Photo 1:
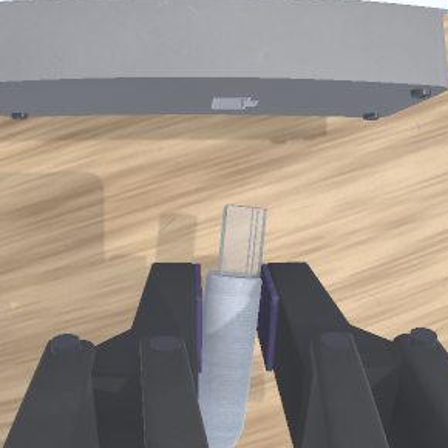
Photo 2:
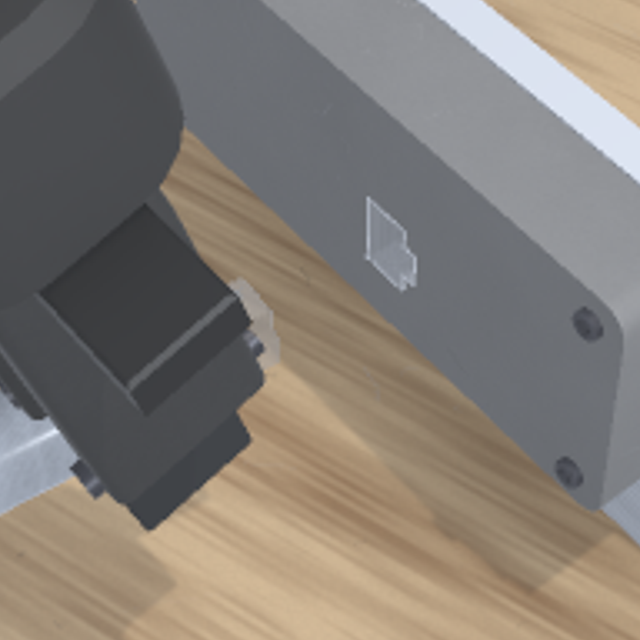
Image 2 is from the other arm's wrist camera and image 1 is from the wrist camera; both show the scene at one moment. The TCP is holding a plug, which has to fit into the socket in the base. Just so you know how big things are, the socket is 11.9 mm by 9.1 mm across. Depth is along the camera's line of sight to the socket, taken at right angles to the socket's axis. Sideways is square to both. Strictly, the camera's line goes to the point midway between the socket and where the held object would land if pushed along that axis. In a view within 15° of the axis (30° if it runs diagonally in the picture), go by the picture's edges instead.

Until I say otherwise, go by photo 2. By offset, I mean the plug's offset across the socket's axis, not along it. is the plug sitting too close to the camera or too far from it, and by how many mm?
too close to the camera, 4.6 mm

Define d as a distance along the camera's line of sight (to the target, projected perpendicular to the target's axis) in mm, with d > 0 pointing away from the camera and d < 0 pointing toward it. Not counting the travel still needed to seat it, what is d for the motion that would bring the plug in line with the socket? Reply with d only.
4.6

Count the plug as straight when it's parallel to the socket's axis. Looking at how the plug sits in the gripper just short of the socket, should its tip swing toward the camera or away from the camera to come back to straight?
Its tip should swing 1.9° away from the camera.

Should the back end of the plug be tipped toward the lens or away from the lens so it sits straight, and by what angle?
Toward the lens, 1.9°

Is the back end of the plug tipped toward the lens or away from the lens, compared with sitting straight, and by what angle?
Away from the lens, 1.9°

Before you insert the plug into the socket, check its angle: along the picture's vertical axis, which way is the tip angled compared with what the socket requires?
Down

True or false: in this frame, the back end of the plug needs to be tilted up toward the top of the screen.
False
